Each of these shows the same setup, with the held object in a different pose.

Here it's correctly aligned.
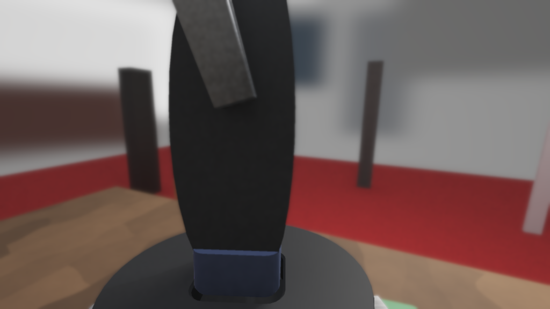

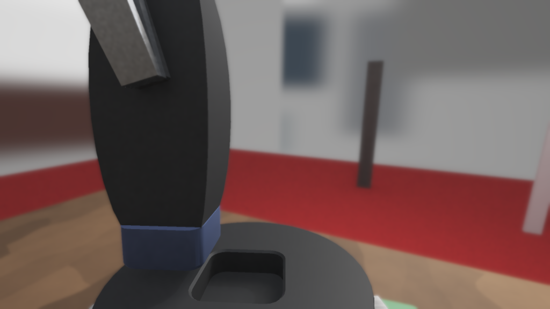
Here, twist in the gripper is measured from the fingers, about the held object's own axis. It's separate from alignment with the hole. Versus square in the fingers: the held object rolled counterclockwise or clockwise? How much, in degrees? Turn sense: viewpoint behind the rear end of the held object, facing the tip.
0.0°

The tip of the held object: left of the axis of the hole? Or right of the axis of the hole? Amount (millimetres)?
Left, 16.9 mm

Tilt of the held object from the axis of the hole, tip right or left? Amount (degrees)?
0.0°

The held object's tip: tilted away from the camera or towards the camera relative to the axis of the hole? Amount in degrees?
0.0°

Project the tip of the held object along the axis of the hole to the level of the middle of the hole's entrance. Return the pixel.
[178, 263]

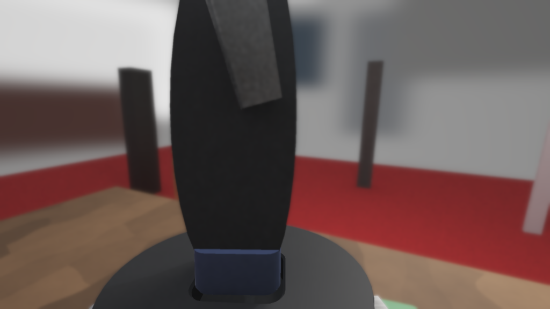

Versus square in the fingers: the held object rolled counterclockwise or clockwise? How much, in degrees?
Clockwise, 15.3°

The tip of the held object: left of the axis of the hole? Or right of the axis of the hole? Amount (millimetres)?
0.0 mm

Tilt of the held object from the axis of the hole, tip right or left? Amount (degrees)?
0.0°

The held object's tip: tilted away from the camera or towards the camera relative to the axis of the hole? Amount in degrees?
0.0°

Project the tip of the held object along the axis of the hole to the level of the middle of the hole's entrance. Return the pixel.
[242, 270]

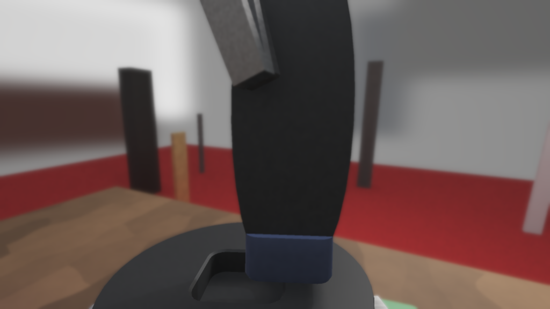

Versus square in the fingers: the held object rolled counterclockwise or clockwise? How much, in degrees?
Counterclockwise, 29.9°

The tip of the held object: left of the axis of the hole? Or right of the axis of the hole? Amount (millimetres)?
Right, 12.1 mm

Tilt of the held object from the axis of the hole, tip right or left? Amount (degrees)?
Left, 0.6°

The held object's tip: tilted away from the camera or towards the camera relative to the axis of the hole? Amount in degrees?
Towards, 4.1°

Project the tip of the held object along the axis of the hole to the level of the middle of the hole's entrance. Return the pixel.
[287, 273]

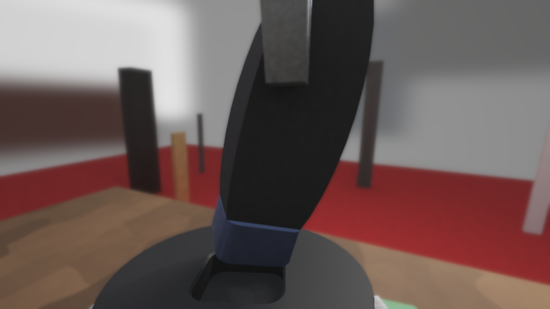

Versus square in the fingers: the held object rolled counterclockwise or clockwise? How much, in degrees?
Counterclockwise, 31.3°

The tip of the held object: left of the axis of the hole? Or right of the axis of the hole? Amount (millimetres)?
Right, 1.5 mm

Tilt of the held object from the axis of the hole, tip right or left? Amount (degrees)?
Left, 15.8°

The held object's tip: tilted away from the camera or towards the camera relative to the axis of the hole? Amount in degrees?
Away, 2.9°

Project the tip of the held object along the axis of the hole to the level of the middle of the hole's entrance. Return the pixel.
[247, 260]

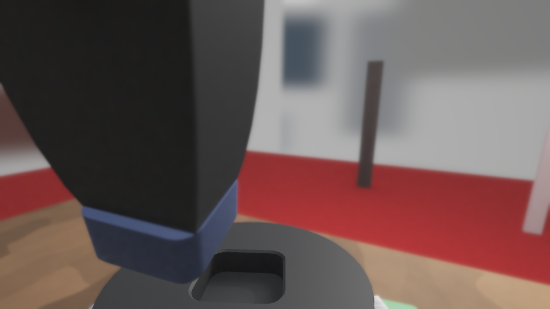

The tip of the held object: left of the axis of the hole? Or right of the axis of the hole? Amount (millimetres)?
Left, 14.6 mm

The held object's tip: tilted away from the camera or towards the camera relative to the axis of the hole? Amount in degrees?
Away, 19.7°

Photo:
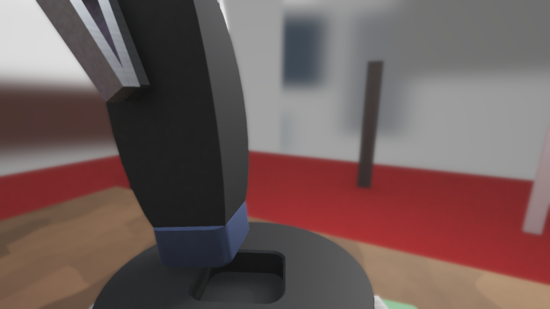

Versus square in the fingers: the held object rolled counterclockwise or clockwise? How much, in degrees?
Counterclockwise, 18.9°

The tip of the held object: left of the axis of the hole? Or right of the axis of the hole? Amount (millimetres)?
Left, 8.9 mm

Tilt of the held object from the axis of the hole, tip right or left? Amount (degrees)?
Right, 7.5°

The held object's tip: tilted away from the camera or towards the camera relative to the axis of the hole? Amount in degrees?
Away, 1.4°

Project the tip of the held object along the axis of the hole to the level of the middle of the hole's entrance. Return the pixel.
[209, 258]

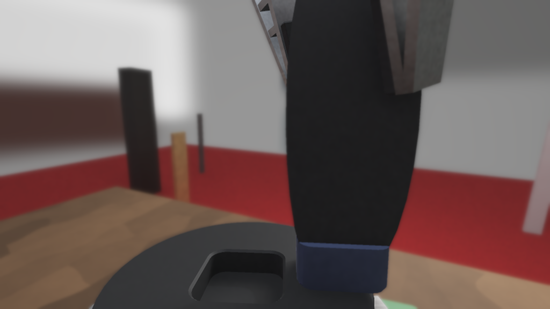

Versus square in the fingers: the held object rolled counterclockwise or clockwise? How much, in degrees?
Clockwise, 29.7°

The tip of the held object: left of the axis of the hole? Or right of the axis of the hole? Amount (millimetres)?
Right, 24.5 mm

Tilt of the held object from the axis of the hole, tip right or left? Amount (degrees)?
Right, 0.2°

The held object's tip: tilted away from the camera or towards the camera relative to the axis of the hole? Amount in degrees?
Towards, 0.6°

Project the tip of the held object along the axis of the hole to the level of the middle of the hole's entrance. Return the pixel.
[335, 276]
